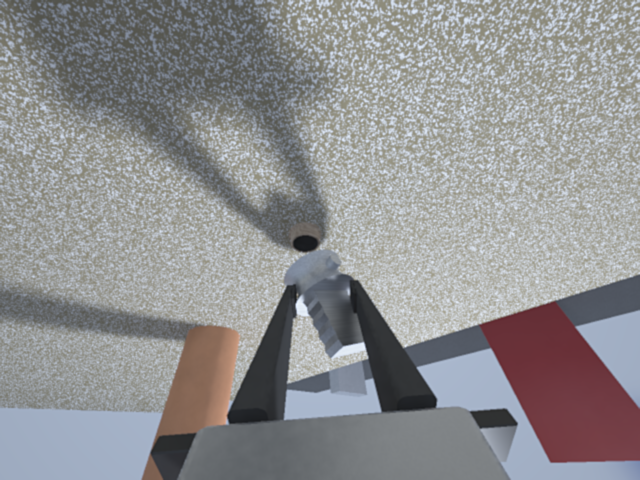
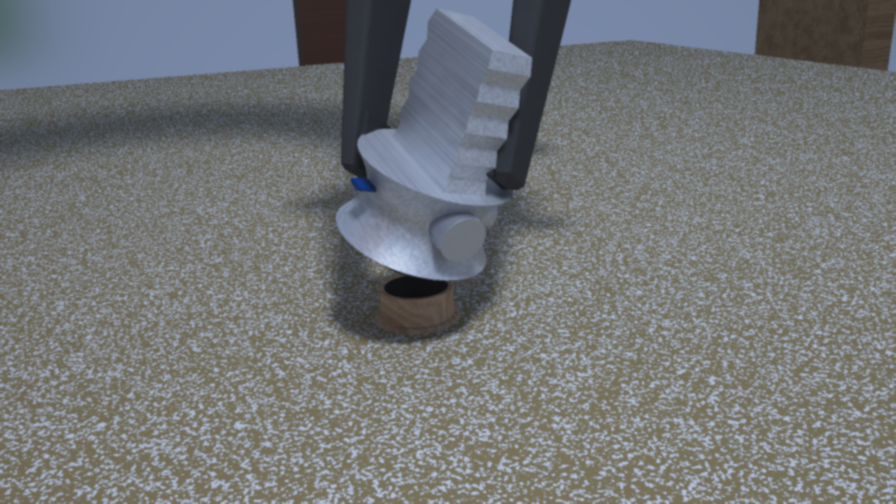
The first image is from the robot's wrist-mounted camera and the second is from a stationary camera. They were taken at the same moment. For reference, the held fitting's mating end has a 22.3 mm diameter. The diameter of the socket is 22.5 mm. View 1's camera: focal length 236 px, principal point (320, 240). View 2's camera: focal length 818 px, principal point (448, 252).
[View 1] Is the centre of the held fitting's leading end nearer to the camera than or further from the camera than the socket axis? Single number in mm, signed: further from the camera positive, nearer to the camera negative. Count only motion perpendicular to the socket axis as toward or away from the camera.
11
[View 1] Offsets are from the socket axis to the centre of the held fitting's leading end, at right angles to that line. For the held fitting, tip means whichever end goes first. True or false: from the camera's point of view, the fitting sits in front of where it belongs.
False
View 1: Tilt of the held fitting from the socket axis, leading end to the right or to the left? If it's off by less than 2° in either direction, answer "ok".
left
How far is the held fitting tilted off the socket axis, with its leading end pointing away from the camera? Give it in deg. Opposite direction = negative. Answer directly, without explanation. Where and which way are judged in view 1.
2
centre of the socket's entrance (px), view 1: (305, 243)
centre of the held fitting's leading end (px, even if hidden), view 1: (308, 264)
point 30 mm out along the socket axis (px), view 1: (306, 272)
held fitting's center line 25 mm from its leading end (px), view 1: (320, 286)
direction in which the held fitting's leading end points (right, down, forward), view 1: [-0.43, -0.66, 0.62]
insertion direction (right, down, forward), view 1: [-0.06, -0.74, 0.67]
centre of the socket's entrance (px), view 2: (416, 286)
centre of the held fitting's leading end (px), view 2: (404, 259)
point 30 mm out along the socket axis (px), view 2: (411, 202)
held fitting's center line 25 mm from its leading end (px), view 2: (427, 192)
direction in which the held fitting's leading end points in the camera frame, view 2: [-0.31, 0.84, 0.43]
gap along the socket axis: 14 mm
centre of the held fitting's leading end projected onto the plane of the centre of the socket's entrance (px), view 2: (406, 298)
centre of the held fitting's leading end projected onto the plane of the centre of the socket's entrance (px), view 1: (308, 251)
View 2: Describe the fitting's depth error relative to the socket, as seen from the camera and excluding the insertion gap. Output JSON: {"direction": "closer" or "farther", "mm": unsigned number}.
{"direction": "closer", "mm": 11}
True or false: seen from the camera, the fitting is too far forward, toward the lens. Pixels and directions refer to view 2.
True
